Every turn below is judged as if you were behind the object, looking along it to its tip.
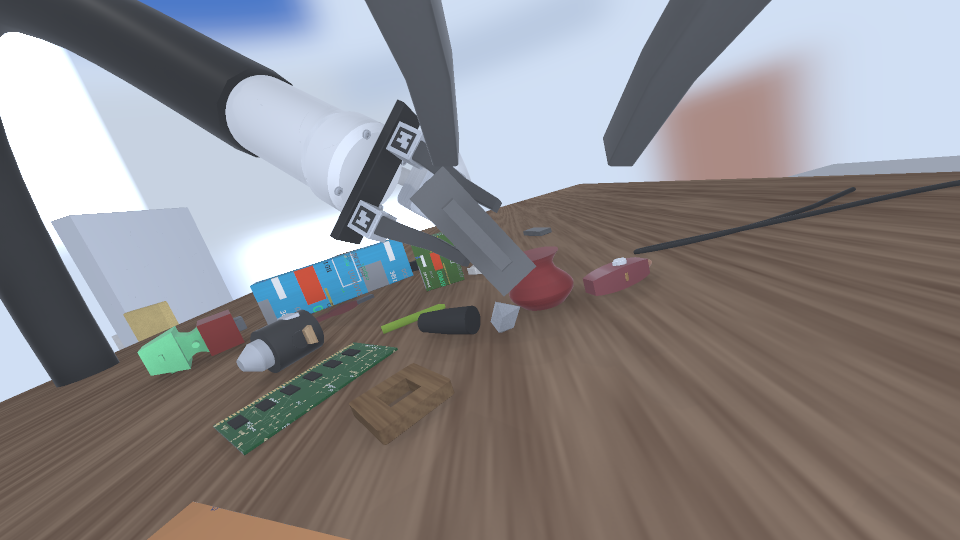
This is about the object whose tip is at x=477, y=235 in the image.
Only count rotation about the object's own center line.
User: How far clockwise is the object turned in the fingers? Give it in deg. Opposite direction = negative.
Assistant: -18
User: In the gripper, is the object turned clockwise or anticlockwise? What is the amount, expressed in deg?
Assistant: anticlockwise, 18°
